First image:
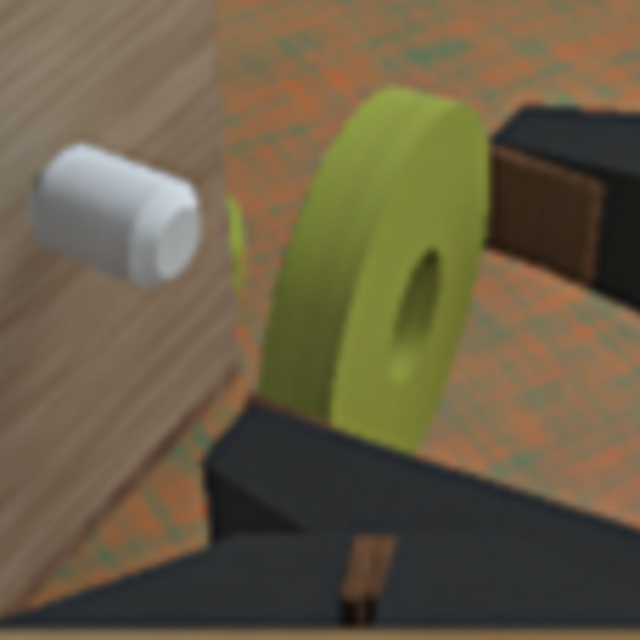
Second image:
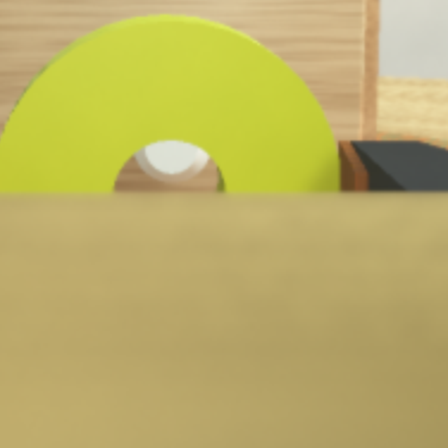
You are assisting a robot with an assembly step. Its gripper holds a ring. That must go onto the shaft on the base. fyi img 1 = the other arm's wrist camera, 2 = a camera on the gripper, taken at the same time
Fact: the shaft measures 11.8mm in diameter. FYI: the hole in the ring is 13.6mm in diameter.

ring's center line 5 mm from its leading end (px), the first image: x=395, y=309
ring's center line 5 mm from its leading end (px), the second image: x=168, y=190
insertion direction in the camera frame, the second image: [0.00, -0.15, 0.99]

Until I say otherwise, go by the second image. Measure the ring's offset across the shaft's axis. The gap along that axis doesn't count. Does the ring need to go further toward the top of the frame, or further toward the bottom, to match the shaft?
Further toward the bottom

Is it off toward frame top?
Yes
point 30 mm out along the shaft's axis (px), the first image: x=435, y=340
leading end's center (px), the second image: x=165, y=179
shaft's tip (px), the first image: x=179, y=241
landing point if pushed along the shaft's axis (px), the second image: x=171, y=139
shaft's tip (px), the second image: x=171, y=148
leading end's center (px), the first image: x=348, y=296
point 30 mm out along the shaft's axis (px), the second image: x=160, y=214

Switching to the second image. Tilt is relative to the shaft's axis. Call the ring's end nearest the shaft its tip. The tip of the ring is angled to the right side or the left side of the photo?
It is angled to the left side.

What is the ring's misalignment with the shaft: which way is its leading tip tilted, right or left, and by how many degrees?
Left, 7 degrees
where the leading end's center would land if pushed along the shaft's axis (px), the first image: x=178, y=231
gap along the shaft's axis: 20.1 mm

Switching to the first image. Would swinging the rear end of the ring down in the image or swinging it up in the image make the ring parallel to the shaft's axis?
down
